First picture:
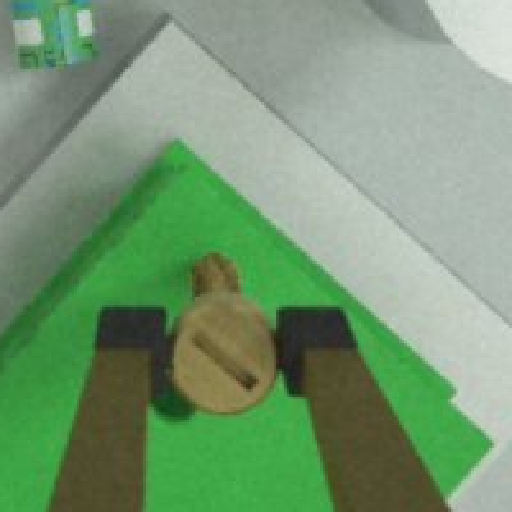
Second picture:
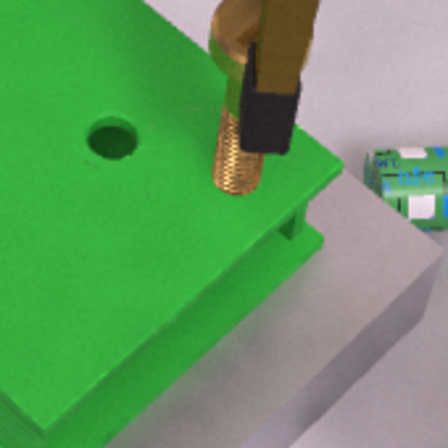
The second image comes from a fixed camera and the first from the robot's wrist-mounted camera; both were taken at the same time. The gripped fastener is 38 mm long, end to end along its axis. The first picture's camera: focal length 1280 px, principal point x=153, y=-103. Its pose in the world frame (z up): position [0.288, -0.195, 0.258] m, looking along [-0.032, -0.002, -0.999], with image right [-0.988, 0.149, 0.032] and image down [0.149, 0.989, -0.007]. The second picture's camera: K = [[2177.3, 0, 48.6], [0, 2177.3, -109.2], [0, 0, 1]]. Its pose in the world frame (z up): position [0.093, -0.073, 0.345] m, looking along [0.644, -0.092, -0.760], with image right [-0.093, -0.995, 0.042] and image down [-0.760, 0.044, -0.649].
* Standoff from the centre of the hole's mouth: 0.3 mm
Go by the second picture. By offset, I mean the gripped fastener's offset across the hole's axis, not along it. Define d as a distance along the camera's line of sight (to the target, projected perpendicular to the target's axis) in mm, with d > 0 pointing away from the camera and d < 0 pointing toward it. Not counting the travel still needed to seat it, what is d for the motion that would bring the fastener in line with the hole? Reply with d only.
4.4
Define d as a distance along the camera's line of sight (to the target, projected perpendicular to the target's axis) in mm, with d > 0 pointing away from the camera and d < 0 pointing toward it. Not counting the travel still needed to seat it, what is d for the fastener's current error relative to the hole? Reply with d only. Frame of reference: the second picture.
-4.4
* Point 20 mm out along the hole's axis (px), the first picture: x=180, y=451
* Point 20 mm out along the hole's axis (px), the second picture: x=121, y=63
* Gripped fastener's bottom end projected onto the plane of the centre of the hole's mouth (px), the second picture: x=235, y=178
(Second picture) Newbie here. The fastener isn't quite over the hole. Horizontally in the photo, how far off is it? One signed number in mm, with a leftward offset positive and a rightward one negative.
-20.6 mm
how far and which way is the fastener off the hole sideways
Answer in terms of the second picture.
20.6 mm right
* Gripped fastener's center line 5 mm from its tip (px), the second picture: x=238, y=159
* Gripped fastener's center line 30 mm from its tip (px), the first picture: x=221, y=339
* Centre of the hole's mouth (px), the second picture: x=113, y=135
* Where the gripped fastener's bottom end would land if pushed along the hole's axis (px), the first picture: x=214, y=275
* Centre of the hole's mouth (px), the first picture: x=173, y=399
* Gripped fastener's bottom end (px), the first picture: x=214, y=276
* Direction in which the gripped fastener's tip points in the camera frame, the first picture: [0.01, 0.01, 1.00]
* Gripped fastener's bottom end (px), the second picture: x=235, y=177
